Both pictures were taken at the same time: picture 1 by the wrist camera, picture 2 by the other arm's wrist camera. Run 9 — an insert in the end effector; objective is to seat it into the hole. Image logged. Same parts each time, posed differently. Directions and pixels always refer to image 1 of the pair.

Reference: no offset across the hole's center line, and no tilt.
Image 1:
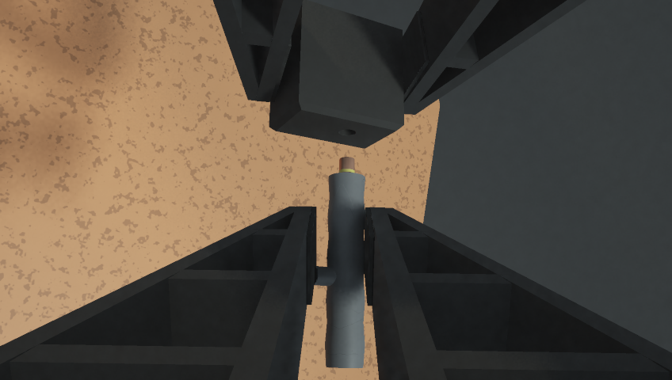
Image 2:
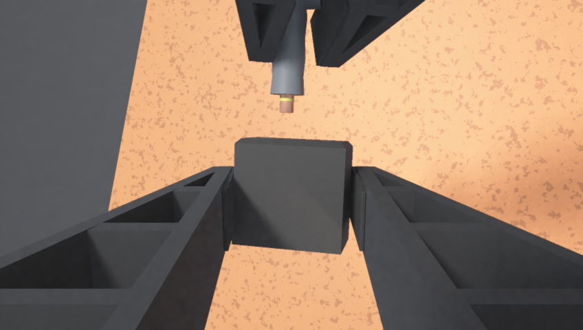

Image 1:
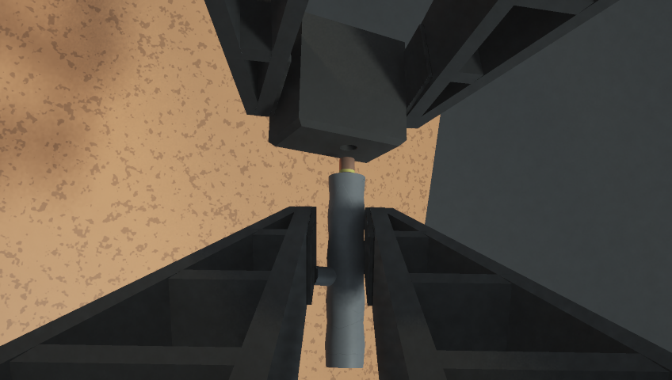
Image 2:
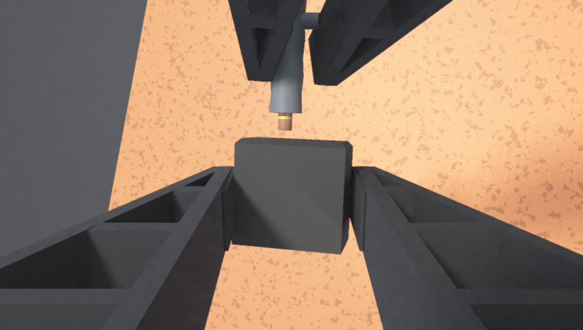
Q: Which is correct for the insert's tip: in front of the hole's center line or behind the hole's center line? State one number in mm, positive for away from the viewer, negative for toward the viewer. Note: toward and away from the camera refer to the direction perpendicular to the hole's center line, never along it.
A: 2.0
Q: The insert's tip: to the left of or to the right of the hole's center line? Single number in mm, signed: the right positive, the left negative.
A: -0.3
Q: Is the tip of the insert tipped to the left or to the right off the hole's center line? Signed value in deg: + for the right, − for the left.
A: 0
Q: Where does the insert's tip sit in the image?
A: [347, 159]

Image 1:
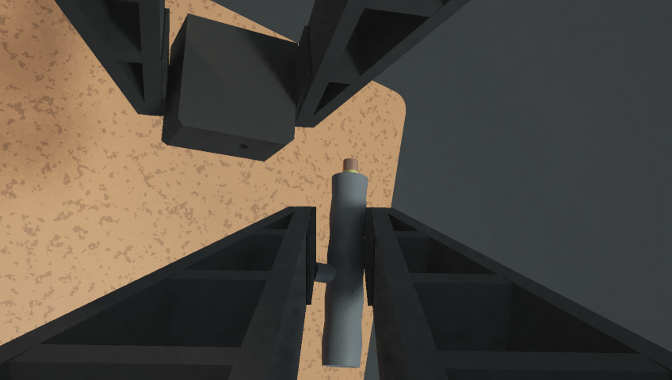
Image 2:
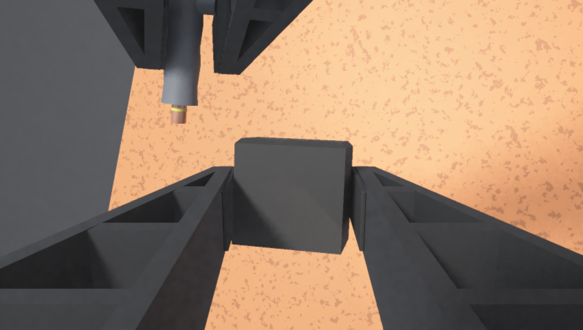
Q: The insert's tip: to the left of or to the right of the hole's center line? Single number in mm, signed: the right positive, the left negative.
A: 26.3
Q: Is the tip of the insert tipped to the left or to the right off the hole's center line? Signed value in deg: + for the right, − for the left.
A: 3
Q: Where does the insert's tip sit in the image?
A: [350, 161]

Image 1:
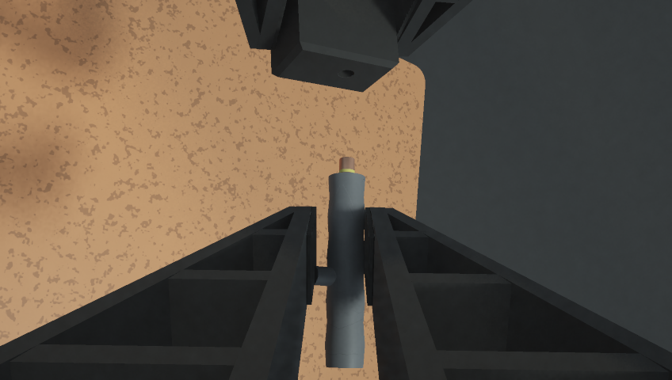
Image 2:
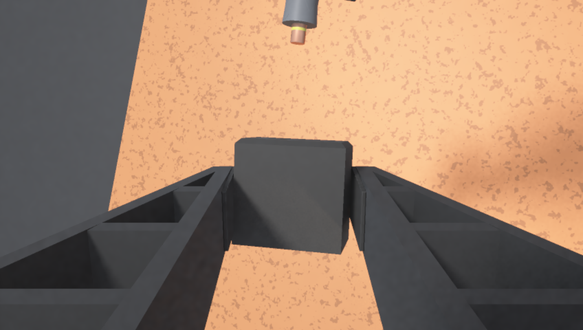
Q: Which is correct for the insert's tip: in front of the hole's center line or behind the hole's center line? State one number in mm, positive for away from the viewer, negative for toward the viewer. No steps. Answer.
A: -3.3
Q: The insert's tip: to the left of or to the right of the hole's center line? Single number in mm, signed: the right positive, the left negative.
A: -1.1
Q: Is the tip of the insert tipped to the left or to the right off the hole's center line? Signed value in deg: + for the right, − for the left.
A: 4
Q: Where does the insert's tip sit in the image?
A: [347, 159]

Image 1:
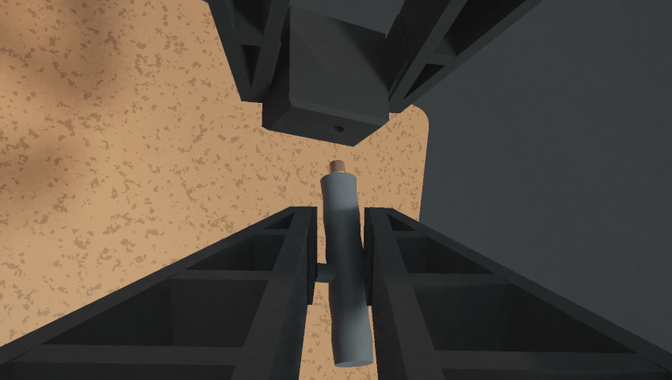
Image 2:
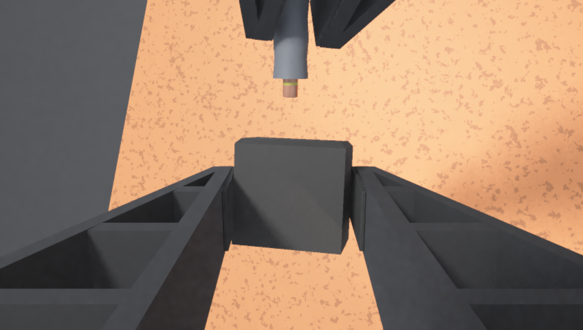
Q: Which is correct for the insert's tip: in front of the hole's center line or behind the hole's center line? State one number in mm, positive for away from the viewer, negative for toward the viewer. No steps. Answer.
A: -3.5
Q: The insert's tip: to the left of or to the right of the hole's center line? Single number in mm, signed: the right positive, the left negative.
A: 0.1
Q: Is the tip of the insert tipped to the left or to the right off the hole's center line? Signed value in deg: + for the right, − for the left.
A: -4
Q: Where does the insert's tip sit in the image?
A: [336, 163]
